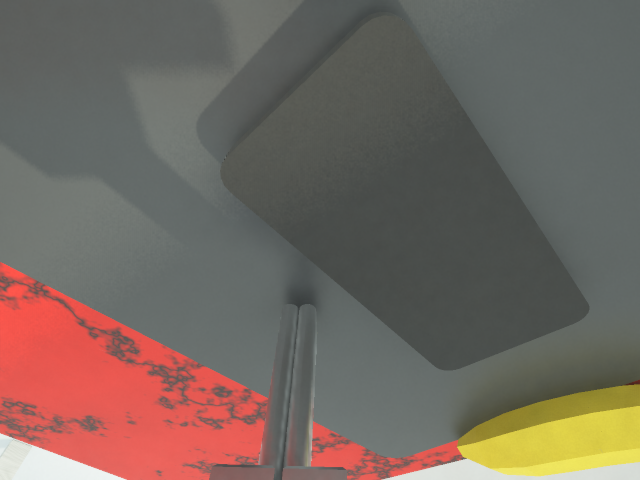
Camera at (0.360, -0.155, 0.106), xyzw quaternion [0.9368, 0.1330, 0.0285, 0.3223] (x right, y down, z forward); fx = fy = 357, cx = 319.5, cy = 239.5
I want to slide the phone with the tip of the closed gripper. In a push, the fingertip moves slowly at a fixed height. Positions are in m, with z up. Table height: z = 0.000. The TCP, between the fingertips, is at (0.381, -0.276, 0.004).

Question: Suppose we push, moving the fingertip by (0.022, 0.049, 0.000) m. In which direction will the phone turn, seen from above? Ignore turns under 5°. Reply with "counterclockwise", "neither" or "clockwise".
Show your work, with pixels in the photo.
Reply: The push goes from (300, 319) to (390, 247).
In the photo, it goes mostly right.
The center of mass is at (425, 246).
The push's line passes above the center of mass.
Pushing right, above the center of mass, turns it clockwise.
Answer: clockwise
